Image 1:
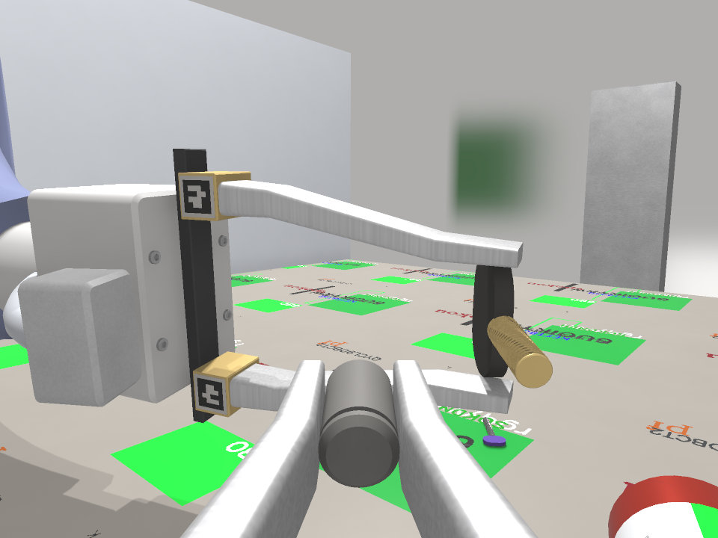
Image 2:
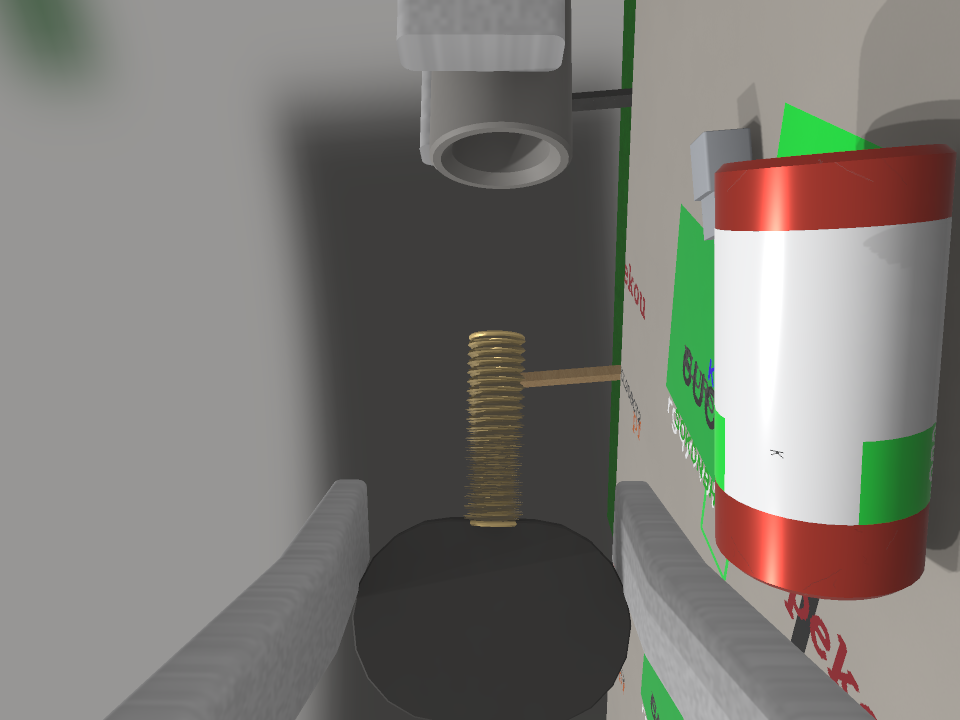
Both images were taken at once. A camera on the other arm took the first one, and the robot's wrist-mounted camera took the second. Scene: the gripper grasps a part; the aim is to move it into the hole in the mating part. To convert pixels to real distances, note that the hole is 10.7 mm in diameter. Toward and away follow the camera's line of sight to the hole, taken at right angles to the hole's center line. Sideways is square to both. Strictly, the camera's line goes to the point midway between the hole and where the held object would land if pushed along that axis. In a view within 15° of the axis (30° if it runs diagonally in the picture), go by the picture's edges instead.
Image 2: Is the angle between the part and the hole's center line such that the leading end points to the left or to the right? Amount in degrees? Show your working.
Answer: Leading end at (496, 335)
50 mm back along its center line: (490, 643)
If it were straight, that would be at (493, 643)
The difference has a component of 3.4 px to the left
At about 6.27 px/mm, that's 3.4 / 6.27 = 0.5 mm
Its tail end leans asin(0.5 / 50) = 1° that way, so its leading end points to the right
Answer: 1° right

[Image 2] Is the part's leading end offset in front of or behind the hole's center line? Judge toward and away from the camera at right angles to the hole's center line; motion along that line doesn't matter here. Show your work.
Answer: Image 2: leading end at (496, 335), hole at (500, 161)
Image 1: leading end at (534, 371), hole at (359, 389)
Let g be the gap along the axis, d the offset away from image 2's camera, and s the offset to the right in image 2
s ≈ -0.3 mm
In image 2 it looks 28.7 mm out along the axis: 0.9 g + 0.43 d = 28.7
In image 1 it looks 45.3 mm across the axis (right is positive): 1.0 d - 0.01 s = 45.3
Solving: g = 10.2 mm, d = 45.3 mm
Answer: behind

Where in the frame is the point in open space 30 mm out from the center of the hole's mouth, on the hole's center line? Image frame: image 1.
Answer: (359, 343)

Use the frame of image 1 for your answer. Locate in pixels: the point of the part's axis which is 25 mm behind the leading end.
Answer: (507, 336)

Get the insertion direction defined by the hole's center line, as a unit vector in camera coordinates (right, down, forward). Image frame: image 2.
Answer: [0.01, -0.99, 0.16]

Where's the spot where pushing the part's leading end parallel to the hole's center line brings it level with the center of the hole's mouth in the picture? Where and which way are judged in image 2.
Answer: (497, 278)

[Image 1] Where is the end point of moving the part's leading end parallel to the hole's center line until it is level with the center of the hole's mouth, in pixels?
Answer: (548, 389)

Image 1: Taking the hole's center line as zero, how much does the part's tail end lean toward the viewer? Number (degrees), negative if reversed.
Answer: 0

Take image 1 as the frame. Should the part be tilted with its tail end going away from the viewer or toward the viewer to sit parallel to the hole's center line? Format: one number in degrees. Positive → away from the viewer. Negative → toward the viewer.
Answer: 0
